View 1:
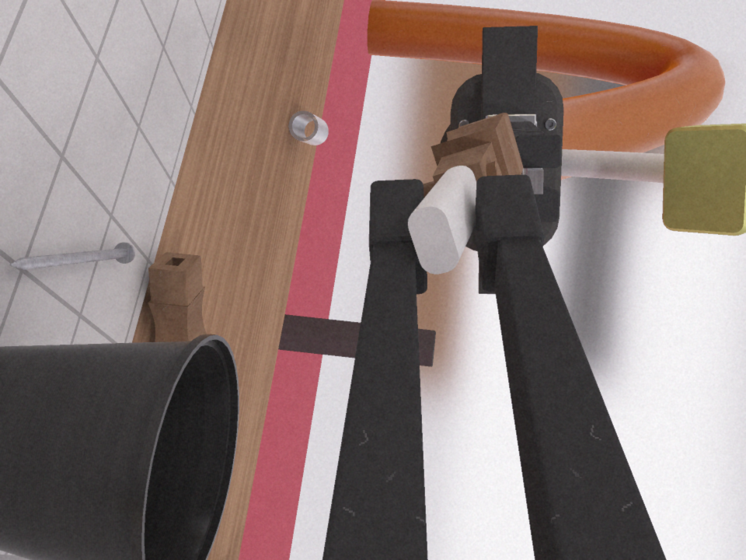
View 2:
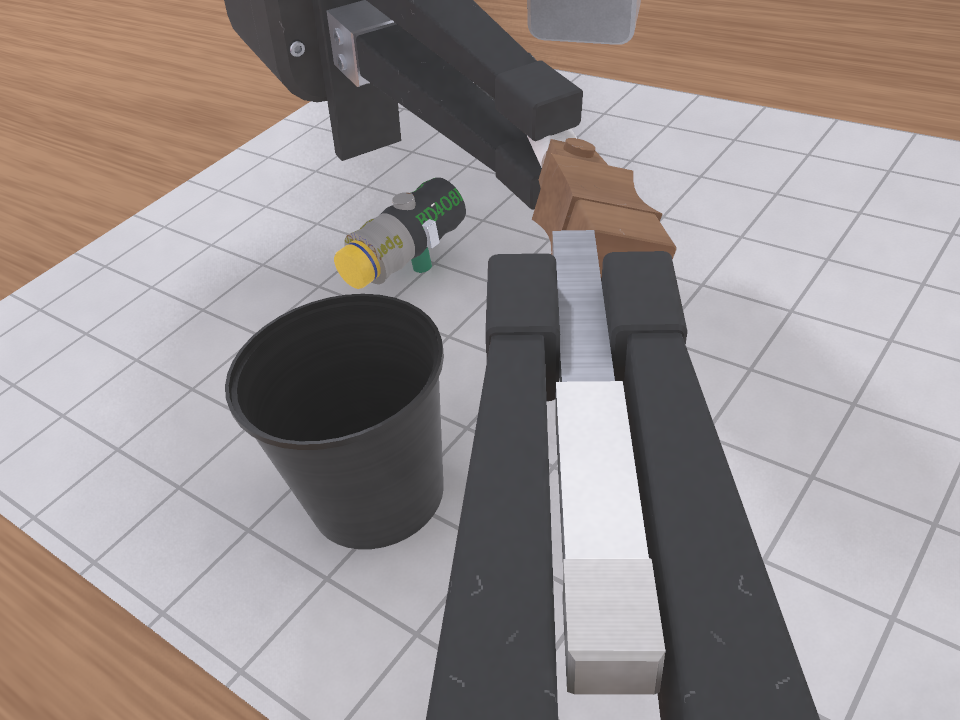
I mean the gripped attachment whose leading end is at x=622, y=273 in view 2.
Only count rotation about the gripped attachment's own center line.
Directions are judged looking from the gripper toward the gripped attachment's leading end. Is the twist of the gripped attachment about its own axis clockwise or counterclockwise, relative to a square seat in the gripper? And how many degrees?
counterclockwise, 17°
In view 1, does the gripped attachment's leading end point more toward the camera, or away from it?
away
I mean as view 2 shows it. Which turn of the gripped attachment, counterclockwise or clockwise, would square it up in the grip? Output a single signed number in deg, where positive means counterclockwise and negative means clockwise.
17
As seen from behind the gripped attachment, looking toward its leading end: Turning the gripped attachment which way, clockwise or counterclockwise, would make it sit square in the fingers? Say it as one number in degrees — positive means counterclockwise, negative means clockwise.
-17
